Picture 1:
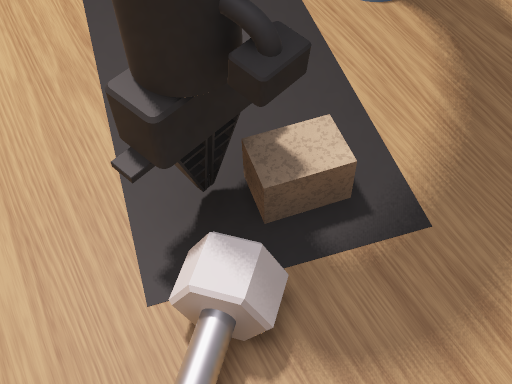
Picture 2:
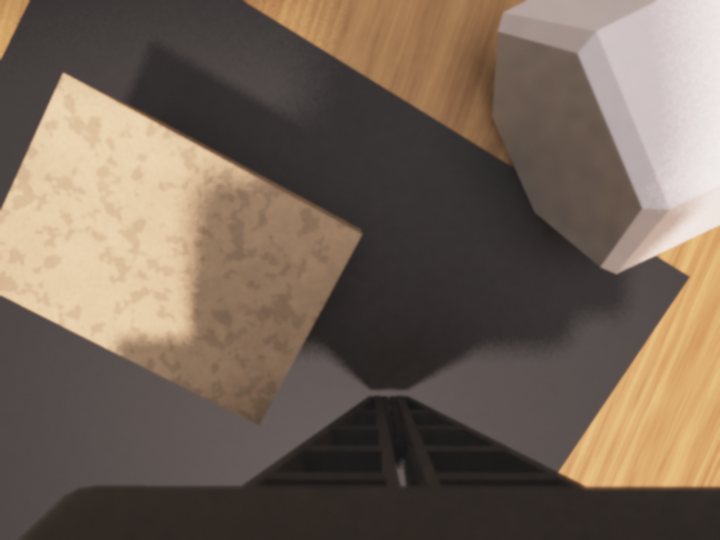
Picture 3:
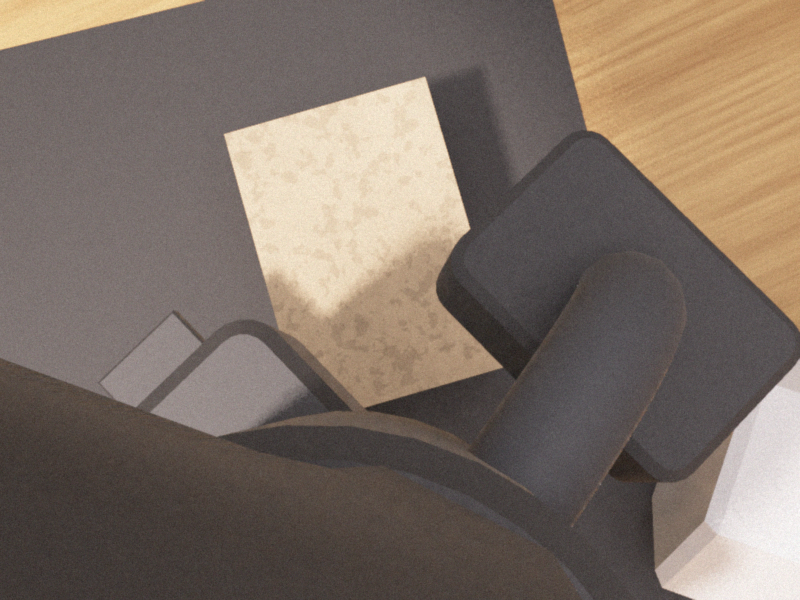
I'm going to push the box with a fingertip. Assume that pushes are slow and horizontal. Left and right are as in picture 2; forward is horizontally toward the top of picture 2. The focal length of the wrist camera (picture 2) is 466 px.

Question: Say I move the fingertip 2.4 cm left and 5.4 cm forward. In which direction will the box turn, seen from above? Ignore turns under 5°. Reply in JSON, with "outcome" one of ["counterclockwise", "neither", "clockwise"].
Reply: {"outcome": "counterclockwise"}
